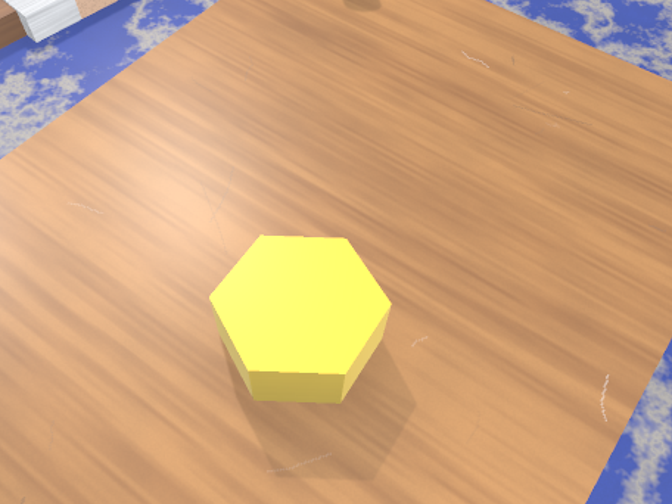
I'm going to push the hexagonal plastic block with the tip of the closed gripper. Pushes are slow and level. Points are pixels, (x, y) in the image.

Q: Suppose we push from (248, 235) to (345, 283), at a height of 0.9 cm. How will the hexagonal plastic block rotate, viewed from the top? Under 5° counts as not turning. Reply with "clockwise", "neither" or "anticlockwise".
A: clockwise
